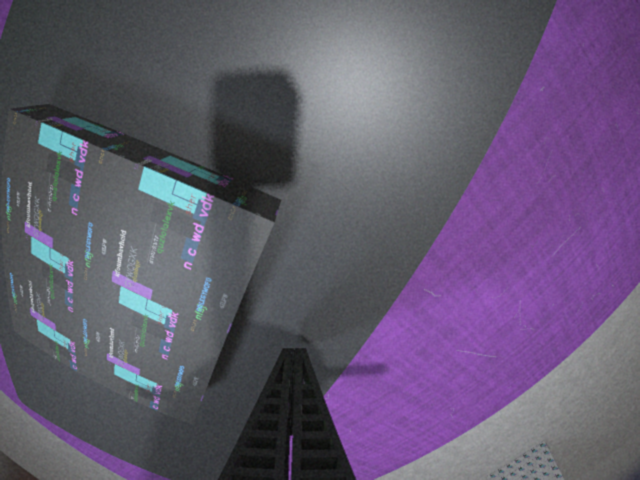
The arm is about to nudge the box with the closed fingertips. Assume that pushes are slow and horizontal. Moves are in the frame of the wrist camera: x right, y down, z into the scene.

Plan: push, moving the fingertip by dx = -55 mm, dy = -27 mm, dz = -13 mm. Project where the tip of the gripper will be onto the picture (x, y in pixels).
(174, 305)

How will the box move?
It slides along with almost no turn.

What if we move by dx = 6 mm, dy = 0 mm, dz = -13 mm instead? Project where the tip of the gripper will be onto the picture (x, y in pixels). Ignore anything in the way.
(305, 368)
